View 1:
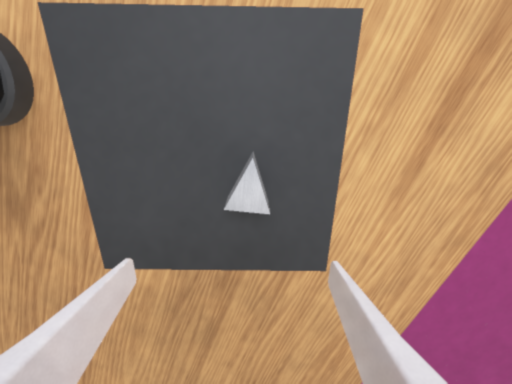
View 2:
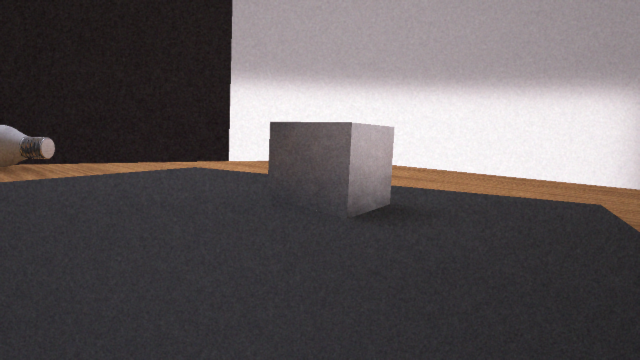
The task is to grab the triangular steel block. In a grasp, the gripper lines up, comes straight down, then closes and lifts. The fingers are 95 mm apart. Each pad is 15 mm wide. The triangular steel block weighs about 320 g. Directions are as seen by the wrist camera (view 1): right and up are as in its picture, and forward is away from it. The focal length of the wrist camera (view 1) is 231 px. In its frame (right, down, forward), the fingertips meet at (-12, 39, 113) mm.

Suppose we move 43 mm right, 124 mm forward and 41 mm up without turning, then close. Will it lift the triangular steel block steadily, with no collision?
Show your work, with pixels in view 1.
Open fingertips: (240, 188) and (332, 189)
Their height above the table: 14 mm
Way in: a finger hits the triangular steel block at (238, 189).
Answer: No.
